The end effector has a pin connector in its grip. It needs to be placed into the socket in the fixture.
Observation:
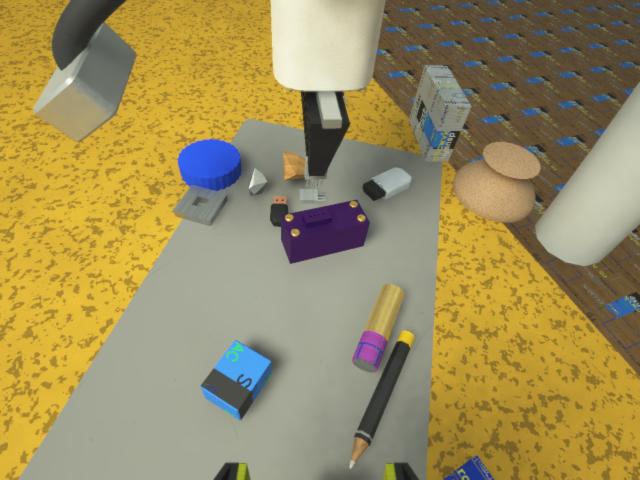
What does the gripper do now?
Roll the pin connector 12.9° anticlockwise, as seen from its rear end. Move the pin connector 4.2 mm to the right and 2.2 mm further from the camera. Then push it straight in.
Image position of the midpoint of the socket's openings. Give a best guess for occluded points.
(317, 214)
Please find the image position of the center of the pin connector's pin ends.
(314, 185)
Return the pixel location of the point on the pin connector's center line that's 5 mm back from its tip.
(315, 180)
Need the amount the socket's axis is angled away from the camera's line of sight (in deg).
42.9°
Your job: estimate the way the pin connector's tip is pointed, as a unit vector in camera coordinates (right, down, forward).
[-0.11, 0.62, 0.77]
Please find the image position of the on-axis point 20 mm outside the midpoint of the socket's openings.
(319, 196)
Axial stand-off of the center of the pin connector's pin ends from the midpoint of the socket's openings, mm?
32.6 mm
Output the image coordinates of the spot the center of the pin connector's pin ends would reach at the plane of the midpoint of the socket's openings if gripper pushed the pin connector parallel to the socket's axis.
(311, 216)
